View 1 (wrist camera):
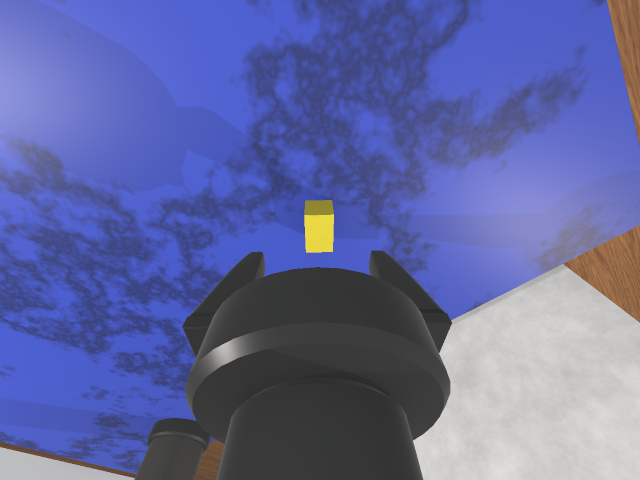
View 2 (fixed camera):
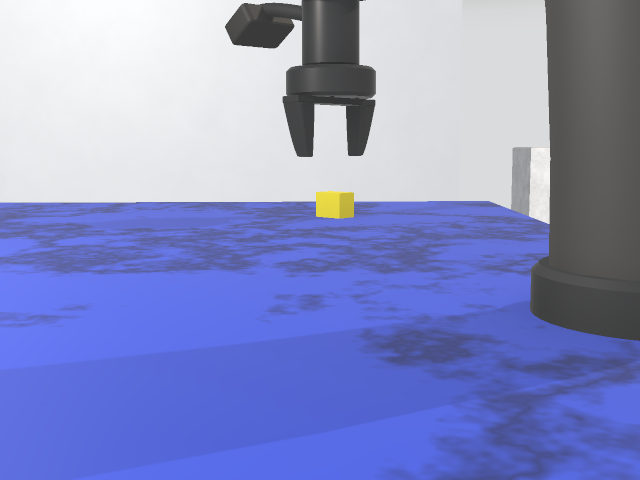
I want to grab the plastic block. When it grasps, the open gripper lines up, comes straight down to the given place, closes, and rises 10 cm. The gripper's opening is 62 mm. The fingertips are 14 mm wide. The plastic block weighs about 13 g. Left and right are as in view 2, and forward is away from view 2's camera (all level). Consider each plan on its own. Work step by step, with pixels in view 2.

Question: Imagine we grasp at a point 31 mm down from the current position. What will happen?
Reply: Open fingertips: [308, 190] and [352, 187]
Their height above the table: 27 mm
Way in: clear.
Between the pads: nothing. They close 3 mm short of it.
Answer: The fingers miss it, and close on air.

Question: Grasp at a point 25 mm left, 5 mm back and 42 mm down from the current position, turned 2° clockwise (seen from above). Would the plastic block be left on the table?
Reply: Open fingertips: [280, 202] and [328, 199]
Their height above the table: 16 mm
Way in: a finger hits the plastic block at [329, 191].
Answer: Yes.
